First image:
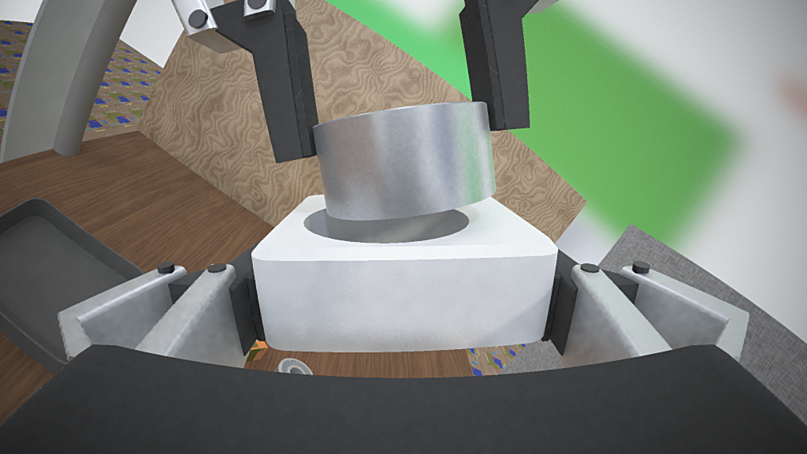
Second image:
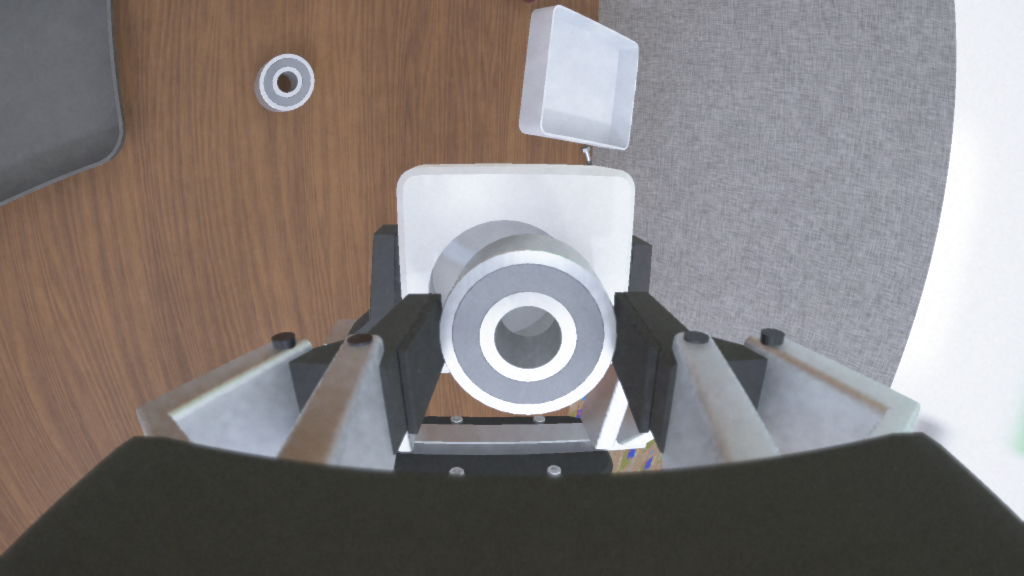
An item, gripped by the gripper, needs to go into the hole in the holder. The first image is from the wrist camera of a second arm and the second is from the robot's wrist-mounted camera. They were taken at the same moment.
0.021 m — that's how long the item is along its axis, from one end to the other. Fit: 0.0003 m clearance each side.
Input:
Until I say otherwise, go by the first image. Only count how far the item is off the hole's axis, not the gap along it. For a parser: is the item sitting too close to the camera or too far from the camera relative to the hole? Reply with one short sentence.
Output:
It is too close to the camera.
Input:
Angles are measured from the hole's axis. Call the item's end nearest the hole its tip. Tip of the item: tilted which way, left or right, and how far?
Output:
8° to the right
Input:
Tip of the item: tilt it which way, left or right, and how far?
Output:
8° to the left
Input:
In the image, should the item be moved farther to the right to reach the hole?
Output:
No
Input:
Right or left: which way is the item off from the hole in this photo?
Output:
It's off to the right.
